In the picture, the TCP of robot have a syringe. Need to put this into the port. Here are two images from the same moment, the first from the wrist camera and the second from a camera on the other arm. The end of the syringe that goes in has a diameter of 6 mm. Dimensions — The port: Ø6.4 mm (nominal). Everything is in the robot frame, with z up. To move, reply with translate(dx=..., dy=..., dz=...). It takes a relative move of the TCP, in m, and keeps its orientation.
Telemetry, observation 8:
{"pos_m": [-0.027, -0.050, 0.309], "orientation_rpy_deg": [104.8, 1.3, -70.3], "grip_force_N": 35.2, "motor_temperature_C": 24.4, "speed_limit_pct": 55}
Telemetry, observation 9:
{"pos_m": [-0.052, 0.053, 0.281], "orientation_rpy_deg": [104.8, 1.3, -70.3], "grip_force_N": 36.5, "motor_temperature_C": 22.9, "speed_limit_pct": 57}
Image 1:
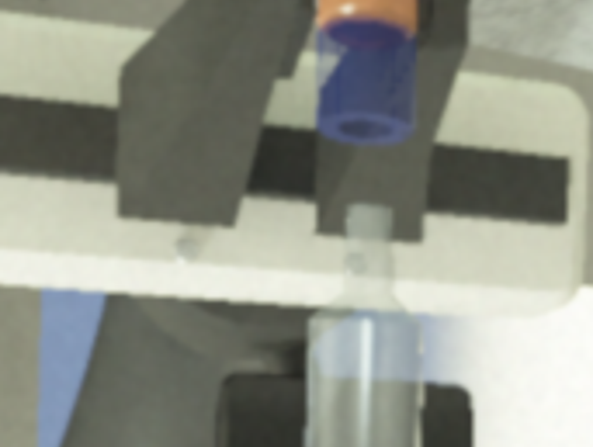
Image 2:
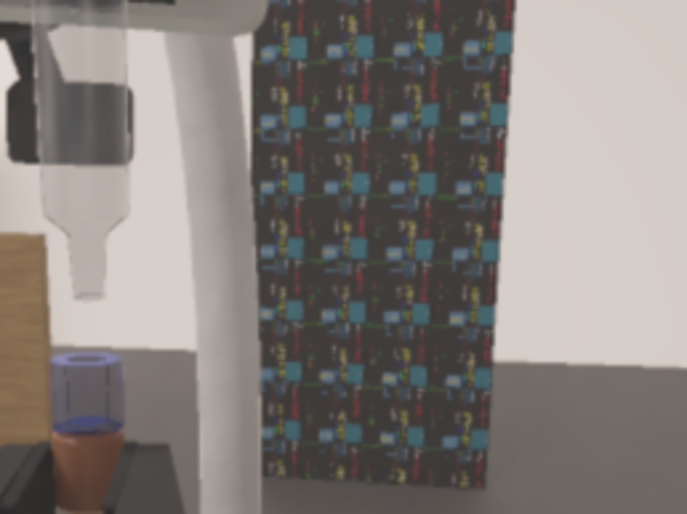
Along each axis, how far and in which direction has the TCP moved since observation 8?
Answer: [-0.025, 0.103, -0.028]
